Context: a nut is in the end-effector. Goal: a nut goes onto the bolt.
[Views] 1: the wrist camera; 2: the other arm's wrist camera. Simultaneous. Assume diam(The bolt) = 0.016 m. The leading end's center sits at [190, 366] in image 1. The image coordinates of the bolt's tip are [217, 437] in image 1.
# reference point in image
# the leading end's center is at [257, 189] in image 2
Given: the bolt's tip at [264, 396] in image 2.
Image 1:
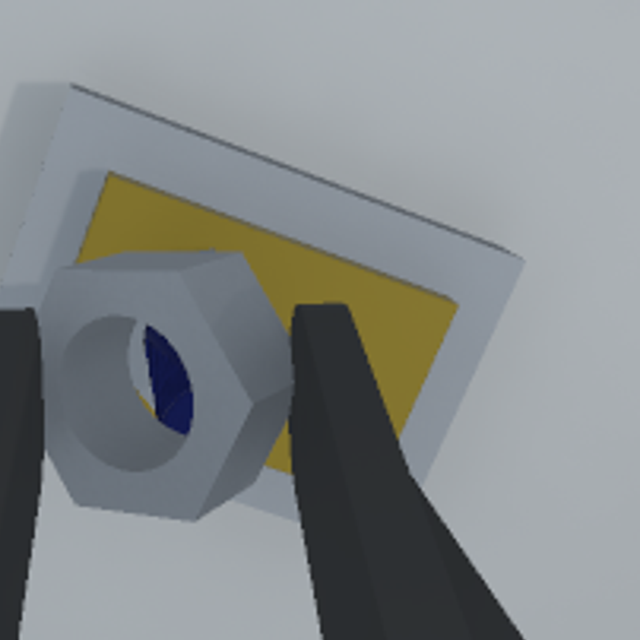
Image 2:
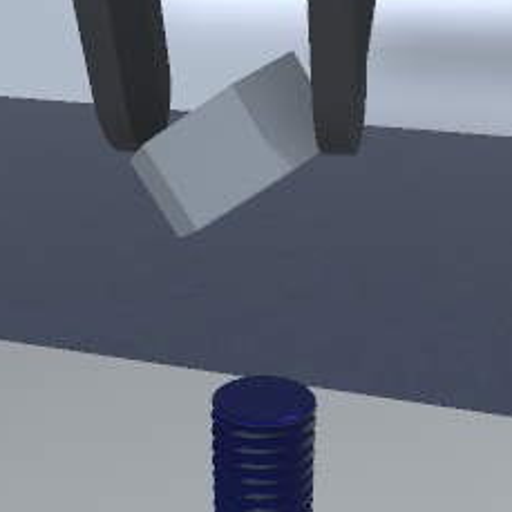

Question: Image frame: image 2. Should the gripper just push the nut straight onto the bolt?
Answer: Not yet. Tilt the nut's back end 33° right and 11° towards the camera, pivoting on its leading end. Move the nut 1.1 mm right and 18.6 mm towards the camera. Then push it straight on.
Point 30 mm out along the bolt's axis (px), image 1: [242, 527]
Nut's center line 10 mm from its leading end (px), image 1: [142, 386]
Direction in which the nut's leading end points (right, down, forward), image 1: [0.52, -0.21, 0.83]
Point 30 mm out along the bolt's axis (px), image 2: [266, 190]
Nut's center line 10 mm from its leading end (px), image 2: [221, 129]
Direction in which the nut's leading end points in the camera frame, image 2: [0.52, 0.81, 0.28]
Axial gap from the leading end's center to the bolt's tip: 25.6 mm
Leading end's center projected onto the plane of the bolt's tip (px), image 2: [257, 346]
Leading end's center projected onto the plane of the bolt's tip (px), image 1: [176, 311]
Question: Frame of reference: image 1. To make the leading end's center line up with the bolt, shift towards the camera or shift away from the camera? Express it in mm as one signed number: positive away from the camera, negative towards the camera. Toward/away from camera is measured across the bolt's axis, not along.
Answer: 18.6
